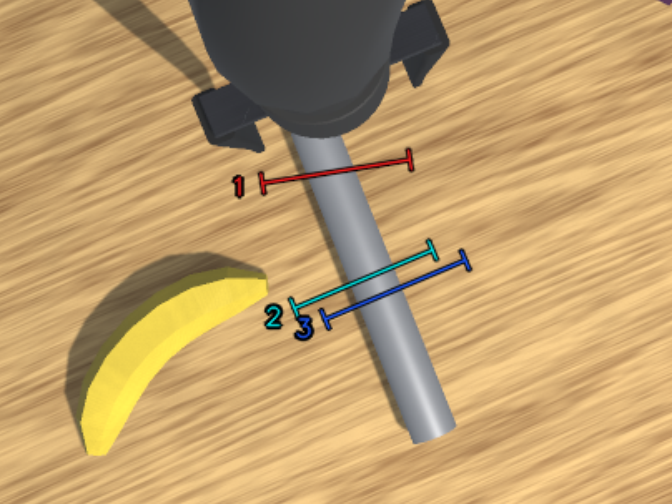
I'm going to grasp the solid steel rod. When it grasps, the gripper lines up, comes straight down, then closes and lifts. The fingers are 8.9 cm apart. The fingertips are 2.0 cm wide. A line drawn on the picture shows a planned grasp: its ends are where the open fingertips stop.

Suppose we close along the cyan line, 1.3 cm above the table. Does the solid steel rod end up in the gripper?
Yes.
